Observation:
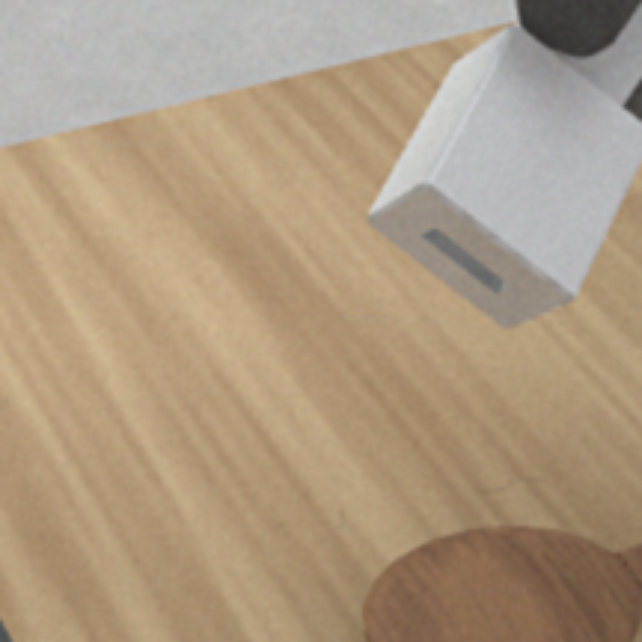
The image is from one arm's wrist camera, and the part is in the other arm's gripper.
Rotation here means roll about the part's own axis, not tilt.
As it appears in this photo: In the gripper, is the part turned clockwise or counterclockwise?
clockwise
